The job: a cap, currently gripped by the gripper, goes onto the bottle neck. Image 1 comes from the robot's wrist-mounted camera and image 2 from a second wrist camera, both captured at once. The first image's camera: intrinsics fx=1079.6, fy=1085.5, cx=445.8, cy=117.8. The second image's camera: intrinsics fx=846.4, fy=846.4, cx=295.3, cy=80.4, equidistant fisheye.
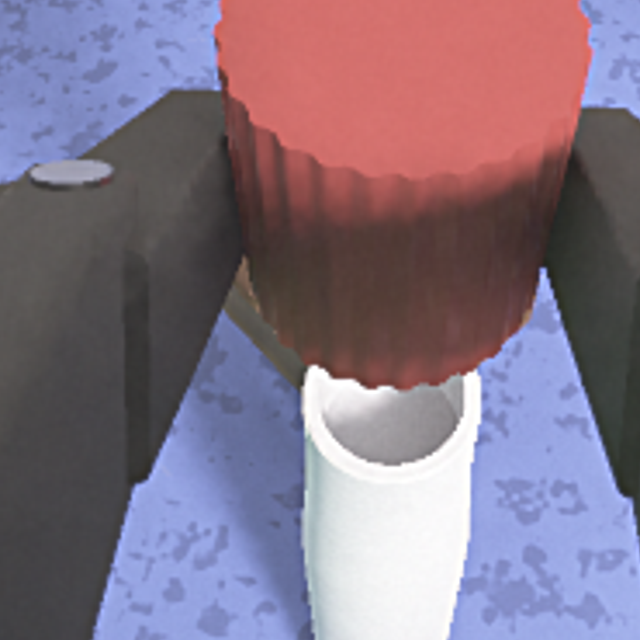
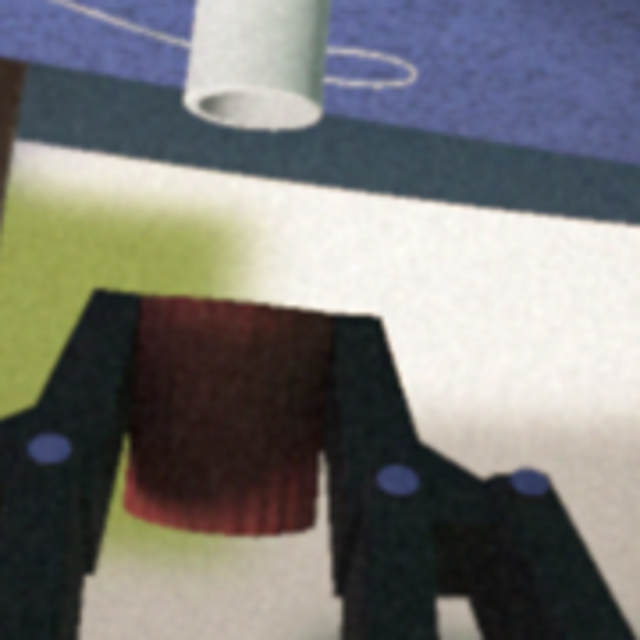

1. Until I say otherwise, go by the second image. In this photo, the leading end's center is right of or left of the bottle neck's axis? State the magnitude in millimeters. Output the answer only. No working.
0 mm

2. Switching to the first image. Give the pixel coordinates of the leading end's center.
[395, 255]

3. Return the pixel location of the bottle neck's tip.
[392, 393]

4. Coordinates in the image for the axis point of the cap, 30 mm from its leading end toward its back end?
[404, 36]

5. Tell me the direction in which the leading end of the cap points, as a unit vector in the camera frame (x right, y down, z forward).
[-0.06, 0.64, 0.77]

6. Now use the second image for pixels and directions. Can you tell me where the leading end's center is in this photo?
[237, 305]

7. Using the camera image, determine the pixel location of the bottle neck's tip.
[253, 110]

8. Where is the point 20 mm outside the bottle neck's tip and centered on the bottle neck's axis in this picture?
[240, 241]

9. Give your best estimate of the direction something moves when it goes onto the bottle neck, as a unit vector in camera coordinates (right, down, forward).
[0.08, -0.94, 0.32]

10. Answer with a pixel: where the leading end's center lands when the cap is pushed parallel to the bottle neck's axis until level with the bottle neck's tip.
[255, 111]

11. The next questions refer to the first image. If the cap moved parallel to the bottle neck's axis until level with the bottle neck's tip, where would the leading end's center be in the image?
[389, 392]
